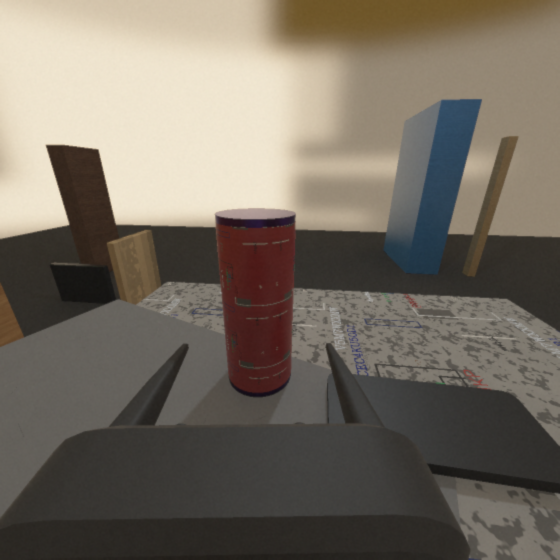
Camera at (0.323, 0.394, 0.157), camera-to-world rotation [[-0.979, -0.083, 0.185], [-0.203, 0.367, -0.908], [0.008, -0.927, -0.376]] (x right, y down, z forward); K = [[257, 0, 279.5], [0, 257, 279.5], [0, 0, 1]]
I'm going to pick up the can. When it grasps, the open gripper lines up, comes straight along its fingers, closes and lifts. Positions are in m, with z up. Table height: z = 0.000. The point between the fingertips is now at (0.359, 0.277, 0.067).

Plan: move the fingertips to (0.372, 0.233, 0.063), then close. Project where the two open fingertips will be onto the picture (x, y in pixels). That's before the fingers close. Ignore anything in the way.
(204, 311) and (310, 311)

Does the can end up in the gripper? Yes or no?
Yes
